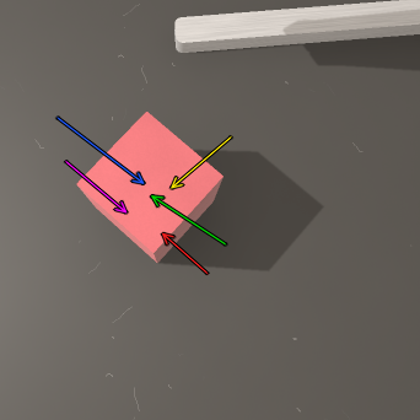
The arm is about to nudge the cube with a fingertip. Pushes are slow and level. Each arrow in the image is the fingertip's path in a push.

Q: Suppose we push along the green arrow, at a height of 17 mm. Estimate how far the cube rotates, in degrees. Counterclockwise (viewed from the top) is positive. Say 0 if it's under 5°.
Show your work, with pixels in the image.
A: The push goes from [225, 244] to [152, 196].
In the image, it goes mostly left.
The center of mass is at [152, 193].
The push's line passes through the center of mass.
Pushing left, through the center of mass, slides it with almost no turn.
Answer: 0
